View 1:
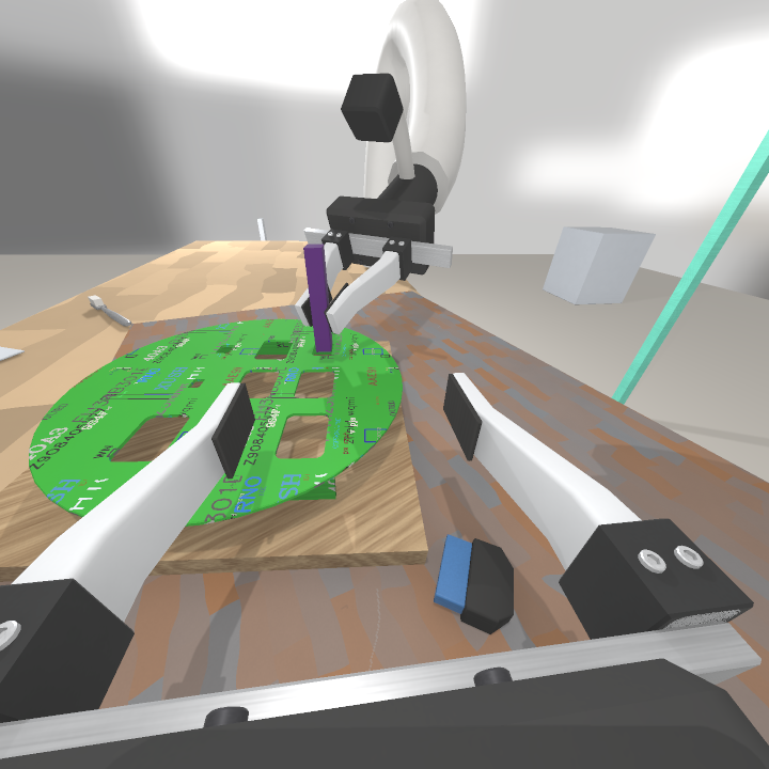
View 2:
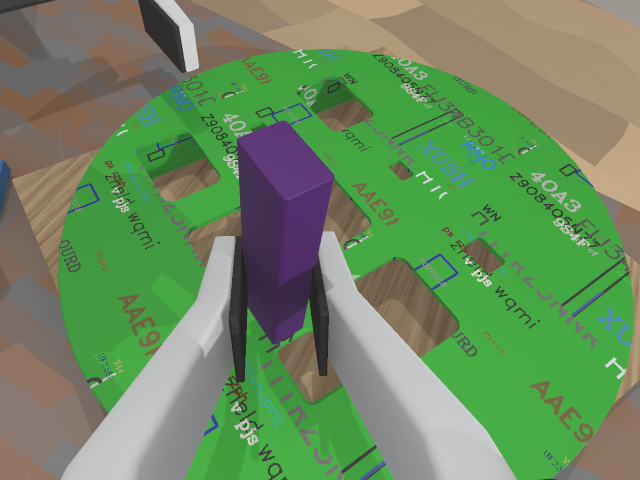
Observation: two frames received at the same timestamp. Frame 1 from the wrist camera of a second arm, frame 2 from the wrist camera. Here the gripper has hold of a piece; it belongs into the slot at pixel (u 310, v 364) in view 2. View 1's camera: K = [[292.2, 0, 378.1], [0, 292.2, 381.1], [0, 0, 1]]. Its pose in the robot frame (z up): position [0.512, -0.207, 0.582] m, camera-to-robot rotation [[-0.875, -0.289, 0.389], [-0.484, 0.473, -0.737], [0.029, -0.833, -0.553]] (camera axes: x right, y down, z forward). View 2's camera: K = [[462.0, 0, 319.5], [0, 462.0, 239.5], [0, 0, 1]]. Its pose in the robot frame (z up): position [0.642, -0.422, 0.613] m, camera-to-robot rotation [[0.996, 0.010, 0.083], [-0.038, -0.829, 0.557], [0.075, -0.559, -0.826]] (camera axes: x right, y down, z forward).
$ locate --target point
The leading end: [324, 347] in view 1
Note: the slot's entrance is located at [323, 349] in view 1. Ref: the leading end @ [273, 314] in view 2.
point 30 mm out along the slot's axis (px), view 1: [320, 313]
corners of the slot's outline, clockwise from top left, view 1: [316, 343], [333, 343], [331, 355], [312, 355]
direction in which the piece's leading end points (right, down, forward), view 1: [0.00, 0.85, 0.53]
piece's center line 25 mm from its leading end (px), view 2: [276, 274]
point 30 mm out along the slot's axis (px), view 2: [317, 325]
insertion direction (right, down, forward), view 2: [-0.07, 0.56, 0.83]
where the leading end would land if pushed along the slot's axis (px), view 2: [274, 327]
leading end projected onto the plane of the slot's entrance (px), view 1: [325, 359]

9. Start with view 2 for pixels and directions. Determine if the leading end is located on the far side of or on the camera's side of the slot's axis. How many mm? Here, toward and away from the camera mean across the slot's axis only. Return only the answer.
11 mm to the far side

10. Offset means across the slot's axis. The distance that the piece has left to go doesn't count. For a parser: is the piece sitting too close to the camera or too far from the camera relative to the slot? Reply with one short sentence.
It is too far from the camera.

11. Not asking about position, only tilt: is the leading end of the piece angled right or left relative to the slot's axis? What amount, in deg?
2 degrees left

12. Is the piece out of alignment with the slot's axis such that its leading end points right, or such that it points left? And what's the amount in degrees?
2 degrees left

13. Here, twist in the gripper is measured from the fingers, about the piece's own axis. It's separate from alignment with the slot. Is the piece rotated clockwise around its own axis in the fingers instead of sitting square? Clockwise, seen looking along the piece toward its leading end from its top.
no
